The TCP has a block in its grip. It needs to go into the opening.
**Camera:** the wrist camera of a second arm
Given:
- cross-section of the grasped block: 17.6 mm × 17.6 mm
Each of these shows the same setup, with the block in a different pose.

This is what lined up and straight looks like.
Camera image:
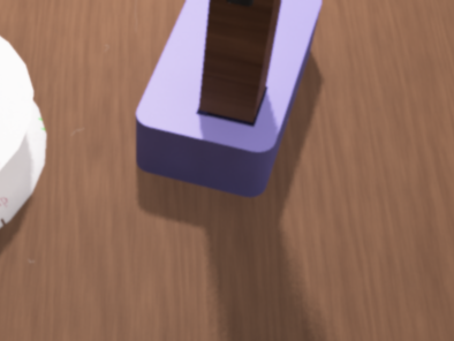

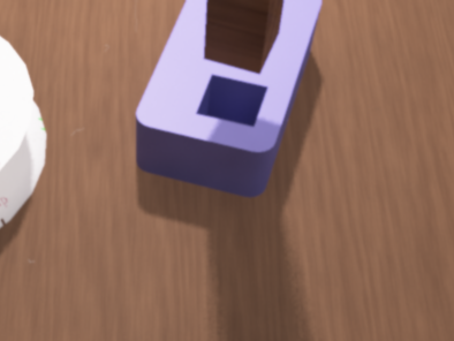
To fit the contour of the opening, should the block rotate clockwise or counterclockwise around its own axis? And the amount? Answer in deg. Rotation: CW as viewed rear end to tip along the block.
Counterclockwise, 4.7°
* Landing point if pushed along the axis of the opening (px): [234, 95]
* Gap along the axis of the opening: 19.3 mm

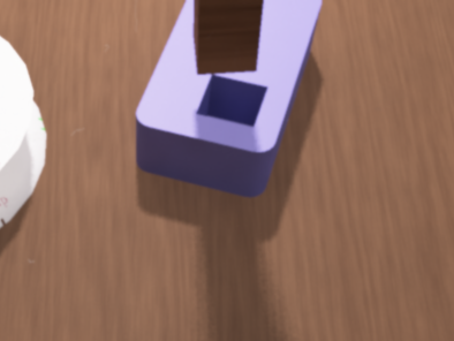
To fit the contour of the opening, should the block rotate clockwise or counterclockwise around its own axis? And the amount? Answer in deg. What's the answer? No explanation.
Clockwise, 19.9°
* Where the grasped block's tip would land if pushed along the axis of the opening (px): [218, 97]
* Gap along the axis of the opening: 17.3 mm

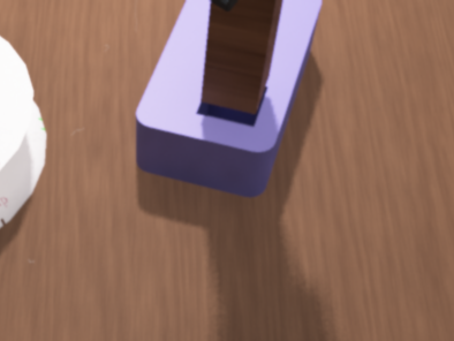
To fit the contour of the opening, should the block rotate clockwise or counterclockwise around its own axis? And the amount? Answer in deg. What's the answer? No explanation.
0.0°
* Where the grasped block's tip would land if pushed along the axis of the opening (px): [233, 100]
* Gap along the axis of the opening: 4.7 mm

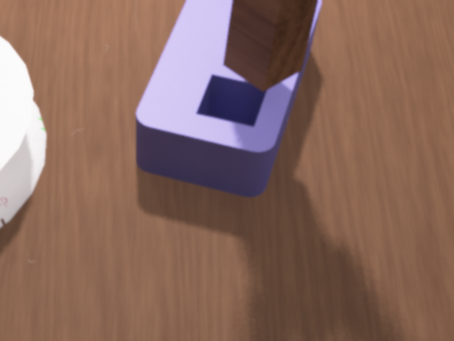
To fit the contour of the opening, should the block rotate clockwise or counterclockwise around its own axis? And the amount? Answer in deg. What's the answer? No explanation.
Counterclockwise, 30.9°
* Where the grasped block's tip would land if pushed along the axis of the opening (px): [259, 84]
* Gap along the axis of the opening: 6.6 mm

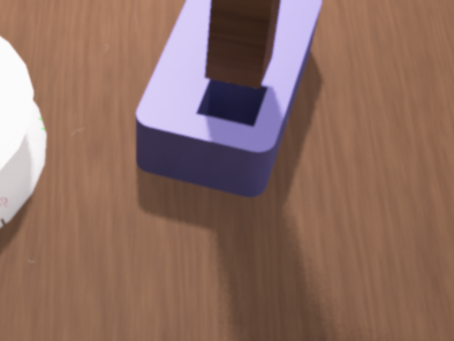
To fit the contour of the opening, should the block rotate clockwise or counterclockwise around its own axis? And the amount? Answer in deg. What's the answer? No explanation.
0.0°
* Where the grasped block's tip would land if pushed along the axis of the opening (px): [236, 86]
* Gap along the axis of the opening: 7.5 mm

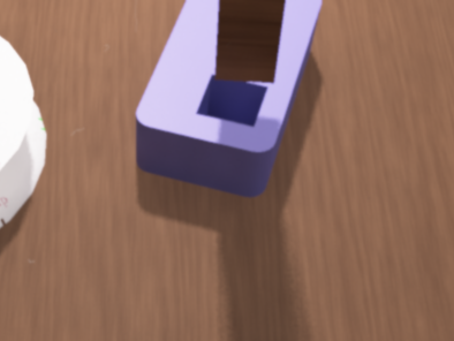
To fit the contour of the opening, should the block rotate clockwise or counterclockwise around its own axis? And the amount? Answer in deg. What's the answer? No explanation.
Clockwise, 10.4°
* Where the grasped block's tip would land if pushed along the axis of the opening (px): [240, 102]
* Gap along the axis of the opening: 16.6 mm

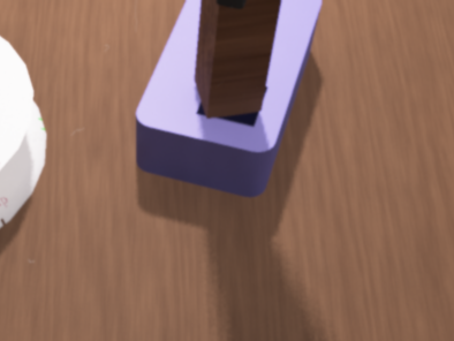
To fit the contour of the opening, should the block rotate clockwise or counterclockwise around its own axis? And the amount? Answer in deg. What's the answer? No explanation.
Clockwise, 29.2°
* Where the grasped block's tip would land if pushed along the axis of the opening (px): [226, 99]
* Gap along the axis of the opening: 1.4 mm
